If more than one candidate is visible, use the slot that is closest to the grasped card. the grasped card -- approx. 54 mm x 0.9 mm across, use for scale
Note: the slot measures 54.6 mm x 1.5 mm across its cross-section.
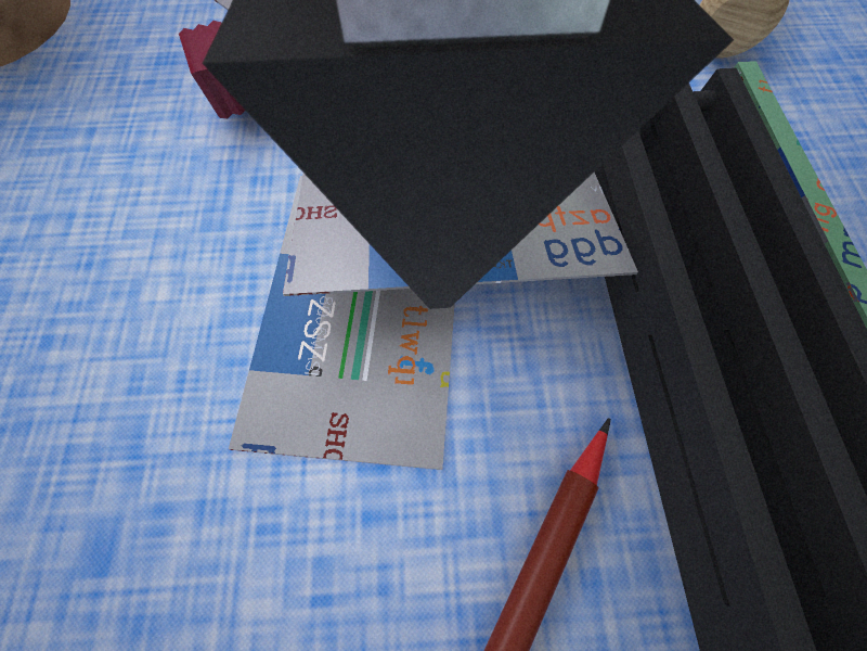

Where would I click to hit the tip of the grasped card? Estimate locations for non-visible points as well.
x=604, y=196
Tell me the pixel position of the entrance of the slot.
x=612, y=202
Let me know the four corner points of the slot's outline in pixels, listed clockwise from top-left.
x=592, y=128, x=638, y=287, x=635, y=289, x=590, y=132
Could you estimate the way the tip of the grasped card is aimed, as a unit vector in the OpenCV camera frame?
[1.00, -0.06, 0.03]
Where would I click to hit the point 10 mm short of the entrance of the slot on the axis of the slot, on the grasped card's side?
x=576, y=204
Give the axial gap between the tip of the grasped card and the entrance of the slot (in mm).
1.4 mm
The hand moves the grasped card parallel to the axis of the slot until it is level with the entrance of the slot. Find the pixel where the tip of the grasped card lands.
x=609, y=196
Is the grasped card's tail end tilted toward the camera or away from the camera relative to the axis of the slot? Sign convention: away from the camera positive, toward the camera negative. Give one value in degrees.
0
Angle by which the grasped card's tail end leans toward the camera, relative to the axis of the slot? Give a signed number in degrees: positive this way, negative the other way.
0
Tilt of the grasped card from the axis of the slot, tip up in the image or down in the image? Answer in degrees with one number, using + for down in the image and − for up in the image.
0
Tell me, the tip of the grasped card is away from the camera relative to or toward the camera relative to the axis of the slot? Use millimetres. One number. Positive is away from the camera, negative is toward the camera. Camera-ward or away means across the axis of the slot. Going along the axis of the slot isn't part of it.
1.9
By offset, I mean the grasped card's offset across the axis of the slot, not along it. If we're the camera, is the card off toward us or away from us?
away from us
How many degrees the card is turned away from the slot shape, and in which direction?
10° counterclockwise
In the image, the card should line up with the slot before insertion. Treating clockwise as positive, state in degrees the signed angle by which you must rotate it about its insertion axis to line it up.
+10°
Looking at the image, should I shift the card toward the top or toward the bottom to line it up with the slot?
Shift it toward the bottom of the image.
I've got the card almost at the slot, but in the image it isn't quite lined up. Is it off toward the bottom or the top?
top
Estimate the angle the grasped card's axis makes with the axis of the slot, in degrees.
0°
